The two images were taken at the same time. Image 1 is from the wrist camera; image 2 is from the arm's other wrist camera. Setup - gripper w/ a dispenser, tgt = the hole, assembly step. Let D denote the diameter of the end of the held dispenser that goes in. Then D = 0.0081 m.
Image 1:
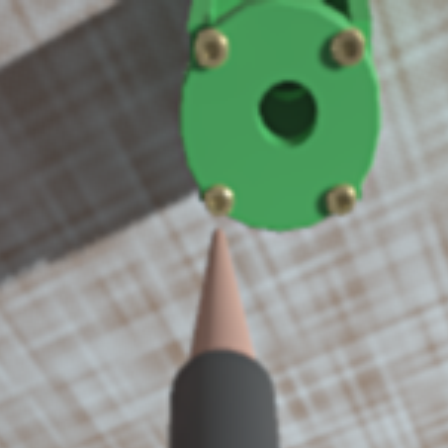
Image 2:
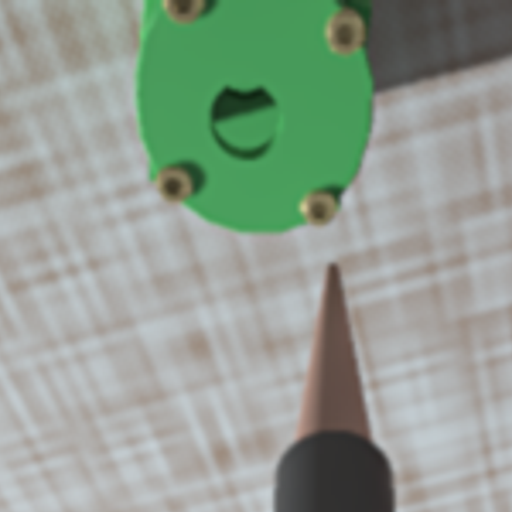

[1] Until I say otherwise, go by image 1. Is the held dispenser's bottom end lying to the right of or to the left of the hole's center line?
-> Left
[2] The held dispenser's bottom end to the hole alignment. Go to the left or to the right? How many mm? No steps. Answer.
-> Right, 9 mm
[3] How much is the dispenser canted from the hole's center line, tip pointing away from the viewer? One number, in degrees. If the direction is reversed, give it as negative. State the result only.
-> 1.5
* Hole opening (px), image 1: (287, 115)
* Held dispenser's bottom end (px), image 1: (218, 234)
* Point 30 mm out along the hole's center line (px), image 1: (287, 200)
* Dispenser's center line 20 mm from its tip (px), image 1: (220, 310)
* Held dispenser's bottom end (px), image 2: (332, 270)
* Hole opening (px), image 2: (245, 121)
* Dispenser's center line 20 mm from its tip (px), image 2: (333, 369)
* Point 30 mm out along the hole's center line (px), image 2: (250, 227)
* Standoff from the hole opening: 39 mm
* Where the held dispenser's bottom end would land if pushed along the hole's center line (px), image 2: (313, 128)
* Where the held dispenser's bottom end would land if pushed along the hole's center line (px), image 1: (229, 120)
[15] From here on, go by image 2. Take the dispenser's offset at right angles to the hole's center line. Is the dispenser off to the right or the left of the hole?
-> It's off to the right.
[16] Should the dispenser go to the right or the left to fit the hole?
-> It should go to the left.
